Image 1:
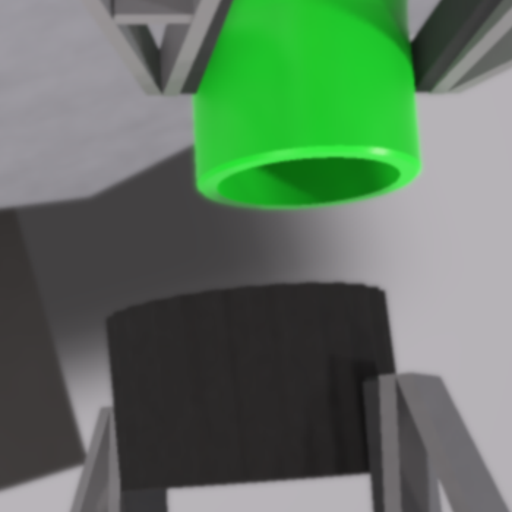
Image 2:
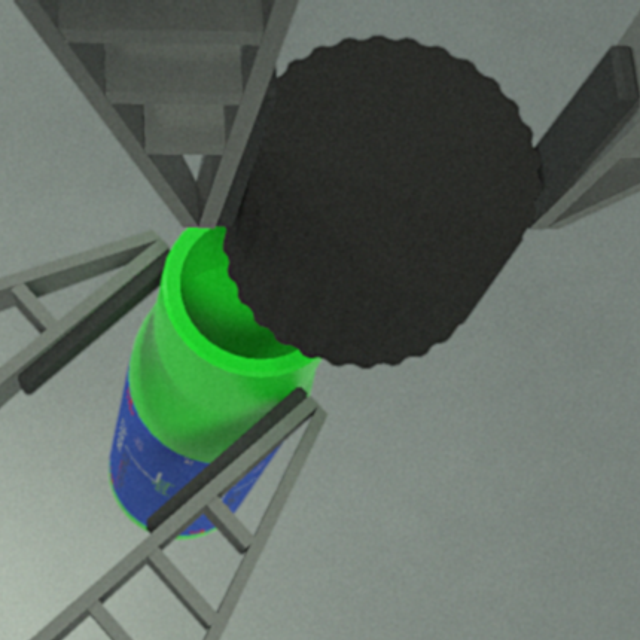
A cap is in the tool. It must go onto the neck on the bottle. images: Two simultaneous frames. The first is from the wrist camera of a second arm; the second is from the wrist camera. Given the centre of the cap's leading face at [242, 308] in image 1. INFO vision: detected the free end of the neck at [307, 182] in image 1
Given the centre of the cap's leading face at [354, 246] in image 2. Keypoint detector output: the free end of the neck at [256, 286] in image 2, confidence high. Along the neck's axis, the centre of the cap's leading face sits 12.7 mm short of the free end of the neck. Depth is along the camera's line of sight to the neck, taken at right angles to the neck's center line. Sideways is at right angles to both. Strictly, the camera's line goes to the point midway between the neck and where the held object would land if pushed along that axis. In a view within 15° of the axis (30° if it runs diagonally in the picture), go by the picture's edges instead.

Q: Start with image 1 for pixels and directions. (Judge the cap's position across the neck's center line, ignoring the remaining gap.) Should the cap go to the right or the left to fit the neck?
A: It should go to the right.
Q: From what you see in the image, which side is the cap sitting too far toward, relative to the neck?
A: The left
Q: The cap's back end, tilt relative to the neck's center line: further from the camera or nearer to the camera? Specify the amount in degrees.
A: 1 degree further
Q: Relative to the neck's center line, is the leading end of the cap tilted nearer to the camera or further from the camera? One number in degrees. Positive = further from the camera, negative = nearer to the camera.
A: -1
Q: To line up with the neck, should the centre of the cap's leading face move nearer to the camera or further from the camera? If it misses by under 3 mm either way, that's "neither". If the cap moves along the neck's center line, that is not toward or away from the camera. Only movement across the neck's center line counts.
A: Nearer
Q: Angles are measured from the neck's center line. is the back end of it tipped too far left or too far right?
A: right
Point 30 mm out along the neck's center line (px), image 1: [326, 458]
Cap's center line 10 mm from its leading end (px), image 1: [252, 396]
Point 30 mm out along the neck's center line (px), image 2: [304, 174]
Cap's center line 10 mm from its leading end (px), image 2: [372, 204]
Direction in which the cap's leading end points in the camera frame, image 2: [-0.03, 0.35, 0.94]
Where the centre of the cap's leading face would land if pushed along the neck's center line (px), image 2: [330, 288]
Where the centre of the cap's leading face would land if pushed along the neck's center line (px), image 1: [236, 200]
